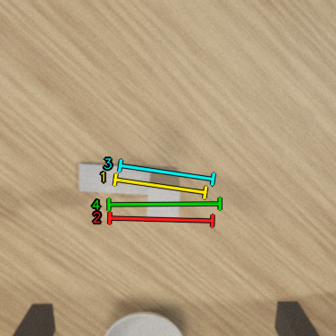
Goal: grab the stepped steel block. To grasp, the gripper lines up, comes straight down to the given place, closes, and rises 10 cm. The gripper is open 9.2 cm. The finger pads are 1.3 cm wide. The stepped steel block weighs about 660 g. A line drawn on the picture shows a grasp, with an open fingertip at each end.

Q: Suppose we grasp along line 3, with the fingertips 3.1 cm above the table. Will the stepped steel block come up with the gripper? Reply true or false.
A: true
